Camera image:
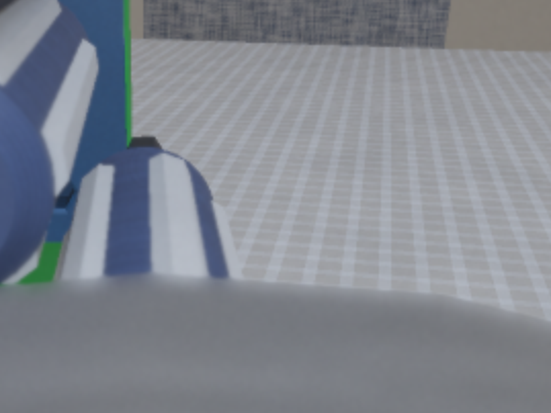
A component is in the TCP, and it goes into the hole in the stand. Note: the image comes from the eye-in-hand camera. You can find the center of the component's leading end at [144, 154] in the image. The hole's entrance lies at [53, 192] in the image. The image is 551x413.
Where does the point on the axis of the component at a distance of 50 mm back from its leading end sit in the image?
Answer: [145, 246]
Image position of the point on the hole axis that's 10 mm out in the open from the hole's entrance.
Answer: [48, 207]
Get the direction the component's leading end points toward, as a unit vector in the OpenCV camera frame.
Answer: [-0.03, -0.47, 0.88]
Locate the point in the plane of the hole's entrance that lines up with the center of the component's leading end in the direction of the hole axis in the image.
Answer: [144, 142]
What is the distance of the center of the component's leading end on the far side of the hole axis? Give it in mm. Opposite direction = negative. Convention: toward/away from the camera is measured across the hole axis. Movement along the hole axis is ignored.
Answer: -14
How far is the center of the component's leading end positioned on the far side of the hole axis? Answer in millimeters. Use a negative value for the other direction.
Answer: -14
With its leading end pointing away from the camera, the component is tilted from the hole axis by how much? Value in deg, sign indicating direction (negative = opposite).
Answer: 0.0
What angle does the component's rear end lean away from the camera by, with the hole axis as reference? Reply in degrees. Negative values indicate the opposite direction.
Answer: 0.0
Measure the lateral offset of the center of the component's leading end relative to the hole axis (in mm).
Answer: 21 mm
